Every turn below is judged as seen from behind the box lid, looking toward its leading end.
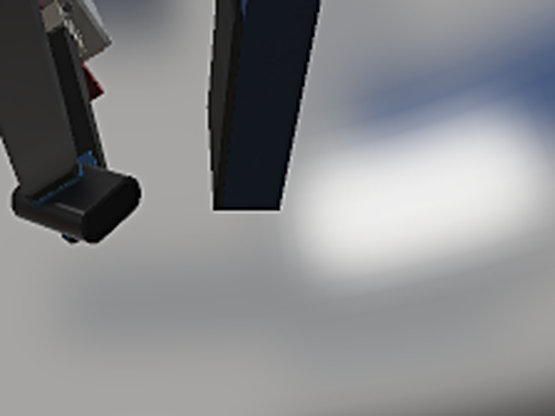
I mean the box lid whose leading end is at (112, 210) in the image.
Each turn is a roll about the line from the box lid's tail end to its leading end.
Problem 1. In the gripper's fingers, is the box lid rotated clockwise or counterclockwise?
Counterclockwise

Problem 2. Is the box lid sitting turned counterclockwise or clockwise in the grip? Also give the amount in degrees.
16.6° counterclockwise
